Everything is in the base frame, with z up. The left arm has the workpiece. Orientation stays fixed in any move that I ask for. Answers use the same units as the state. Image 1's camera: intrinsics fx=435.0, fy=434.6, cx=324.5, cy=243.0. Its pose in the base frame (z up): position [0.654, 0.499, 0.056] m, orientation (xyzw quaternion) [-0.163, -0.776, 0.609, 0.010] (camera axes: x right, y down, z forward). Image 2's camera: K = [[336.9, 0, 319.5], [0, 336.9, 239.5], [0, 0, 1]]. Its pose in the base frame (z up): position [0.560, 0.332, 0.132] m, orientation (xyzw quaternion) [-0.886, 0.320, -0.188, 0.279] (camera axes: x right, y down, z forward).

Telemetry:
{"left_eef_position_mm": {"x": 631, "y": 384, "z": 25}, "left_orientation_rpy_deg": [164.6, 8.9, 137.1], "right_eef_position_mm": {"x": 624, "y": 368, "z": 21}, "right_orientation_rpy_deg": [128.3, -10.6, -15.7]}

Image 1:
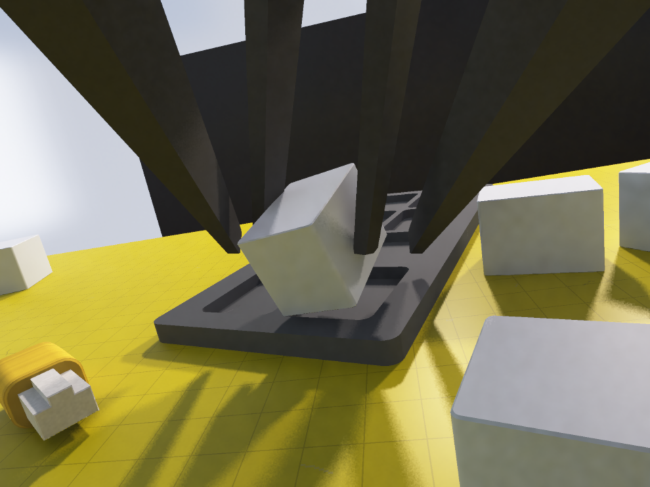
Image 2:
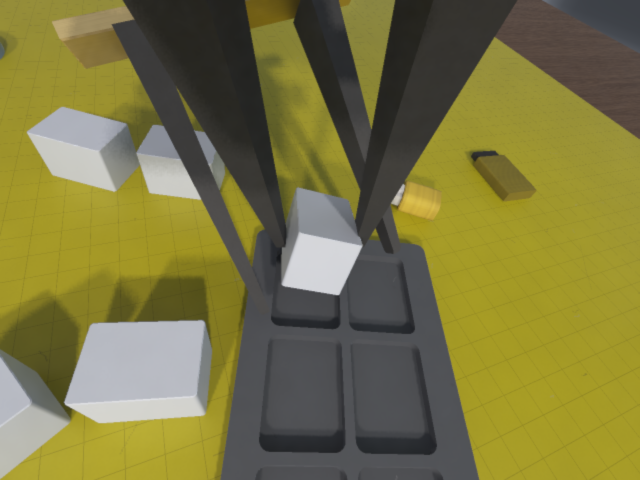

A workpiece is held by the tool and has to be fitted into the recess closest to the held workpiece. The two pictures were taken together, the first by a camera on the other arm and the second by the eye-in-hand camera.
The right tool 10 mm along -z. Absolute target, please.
{"x": 624, "y": 368, "z": 11}
